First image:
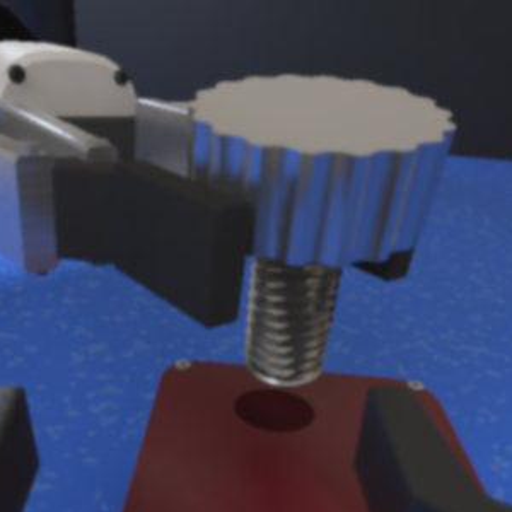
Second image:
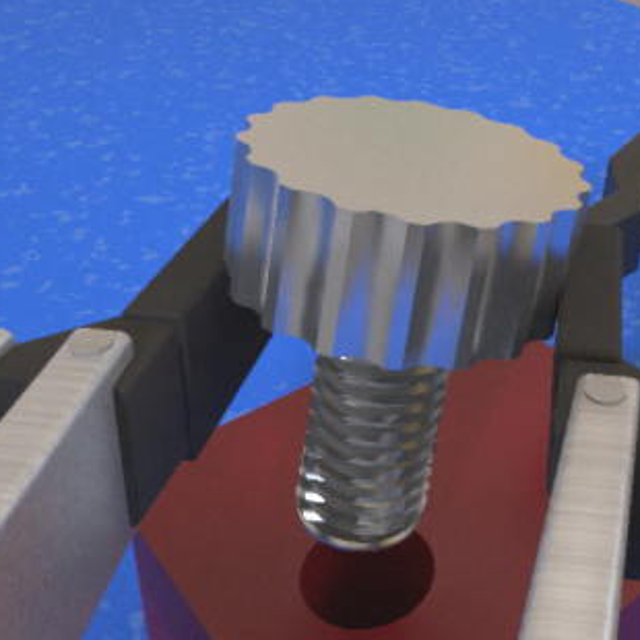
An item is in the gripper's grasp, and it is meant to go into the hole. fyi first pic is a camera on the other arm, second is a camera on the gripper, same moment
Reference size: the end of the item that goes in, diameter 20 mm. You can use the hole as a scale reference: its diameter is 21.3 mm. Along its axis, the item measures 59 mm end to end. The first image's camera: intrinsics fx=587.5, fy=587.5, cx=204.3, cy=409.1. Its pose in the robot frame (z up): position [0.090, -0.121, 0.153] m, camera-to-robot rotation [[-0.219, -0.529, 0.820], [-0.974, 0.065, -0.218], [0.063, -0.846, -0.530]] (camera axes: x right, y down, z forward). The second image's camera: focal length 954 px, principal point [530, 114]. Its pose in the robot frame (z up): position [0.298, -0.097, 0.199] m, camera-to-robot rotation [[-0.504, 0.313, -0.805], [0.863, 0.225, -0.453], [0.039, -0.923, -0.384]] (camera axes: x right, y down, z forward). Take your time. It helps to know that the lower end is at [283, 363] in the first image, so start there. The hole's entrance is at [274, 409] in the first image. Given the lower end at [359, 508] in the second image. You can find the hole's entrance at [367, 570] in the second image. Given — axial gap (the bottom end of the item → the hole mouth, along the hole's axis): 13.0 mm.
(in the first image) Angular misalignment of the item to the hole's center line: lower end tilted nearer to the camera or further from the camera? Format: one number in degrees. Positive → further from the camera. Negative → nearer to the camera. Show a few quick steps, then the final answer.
If it were straight, the item would be seen about 63° from end-on
It's seen about 53° from end-on
Its rear end leans 63 - 53 = 10° nearer to the camera, so its lower end points further from the camera
Final answer: +10
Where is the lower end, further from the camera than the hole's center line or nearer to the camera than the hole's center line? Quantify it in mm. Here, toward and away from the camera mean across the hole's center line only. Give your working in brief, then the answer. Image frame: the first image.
The first image: lower end at [283, 363], hole at [274, 409]
The second image: lower end at [359, 508], hole at [367, 570]
Let g be the gap along the axis, d the offset away from the first image's camera, and s the offset to the right in the first image
s ≈ 0.6 mm
In the first image it looks 11.6 mm out along the axis: 0.86 g + 0.52 d = 11.6
In the second image it looks -1.0 mm across the axis (right is positive): -0.9 d - 0.44 s = -1.0
Solving: g = 13.0 mm, d = 0.8 mm
Final answer: 0.8 mm further
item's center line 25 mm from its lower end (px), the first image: [295, 274]
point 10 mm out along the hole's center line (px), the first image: [279, 375]
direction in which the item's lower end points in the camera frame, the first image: [-0.02, 0.74, 0.67]
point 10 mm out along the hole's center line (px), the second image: [366, 523]
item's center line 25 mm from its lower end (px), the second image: [383, 367]
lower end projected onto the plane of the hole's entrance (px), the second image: [361, 570]
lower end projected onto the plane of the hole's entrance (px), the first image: [276, 408]
